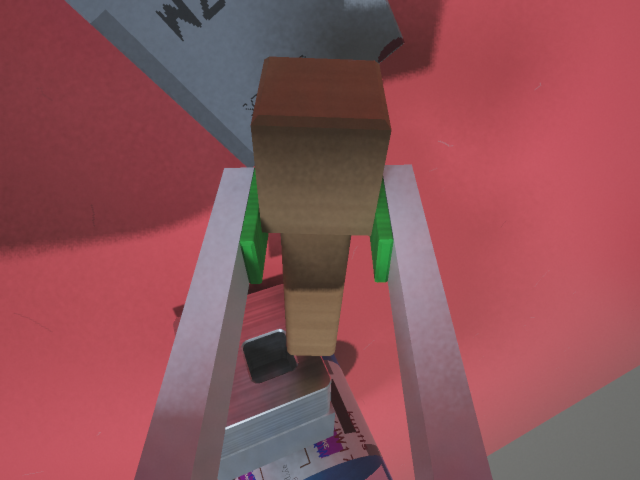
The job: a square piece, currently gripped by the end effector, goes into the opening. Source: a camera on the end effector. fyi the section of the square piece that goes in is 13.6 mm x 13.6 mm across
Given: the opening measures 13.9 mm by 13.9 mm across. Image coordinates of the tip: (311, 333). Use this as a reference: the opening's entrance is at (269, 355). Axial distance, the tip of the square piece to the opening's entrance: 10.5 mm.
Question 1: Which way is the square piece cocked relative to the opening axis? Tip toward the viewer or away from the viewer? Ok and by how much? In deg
2 degrees away
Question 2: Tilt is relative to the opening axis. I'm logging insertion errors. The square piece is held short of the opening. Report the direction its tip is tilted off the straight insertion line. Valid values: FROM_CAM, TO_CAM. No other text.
FROM_CAM
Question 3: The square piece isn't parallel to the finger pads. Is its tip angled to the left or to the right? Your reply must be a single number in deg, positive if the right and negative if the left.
-4
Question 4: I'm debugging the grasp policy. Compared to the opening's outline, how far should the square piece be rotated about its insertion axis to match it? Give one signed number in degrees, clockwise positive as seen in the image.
-23°
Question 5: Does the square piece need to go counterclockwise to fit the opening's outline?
Yes
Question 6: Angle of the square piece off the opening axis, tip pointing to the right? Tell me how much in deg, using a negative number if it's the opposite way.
-2
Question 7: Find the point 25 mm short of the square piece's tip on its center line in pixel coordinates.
(313, 283)
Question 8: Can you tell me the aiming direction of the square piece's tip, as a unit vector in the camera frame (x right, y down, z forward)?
[-0.04, 0.66, 0.75]
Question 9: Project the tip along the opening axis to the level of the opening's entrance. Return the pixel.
(311, 351)
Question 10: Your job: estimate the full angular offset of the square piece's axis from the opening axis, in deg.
3
